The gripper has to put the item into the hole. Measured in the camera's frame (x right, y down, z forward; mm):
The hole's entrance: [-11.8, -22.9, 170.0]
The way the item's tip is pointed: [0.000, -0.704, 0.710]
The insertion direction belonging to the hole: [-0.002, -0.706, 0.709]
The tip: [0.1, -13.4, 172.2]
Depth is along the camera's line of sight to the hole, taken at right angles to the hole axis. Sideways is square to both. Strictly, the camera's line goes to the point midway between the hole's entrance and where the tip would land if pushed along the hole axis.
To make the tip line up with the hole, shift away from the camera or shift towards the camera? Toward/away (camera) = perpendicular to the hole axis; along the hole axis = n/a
towards

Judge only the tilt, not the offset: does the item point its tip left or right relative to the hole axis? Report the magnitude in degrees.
0°

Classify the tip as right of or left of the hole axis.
right

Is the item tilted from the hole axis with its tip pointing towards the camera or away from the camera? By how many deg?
0°
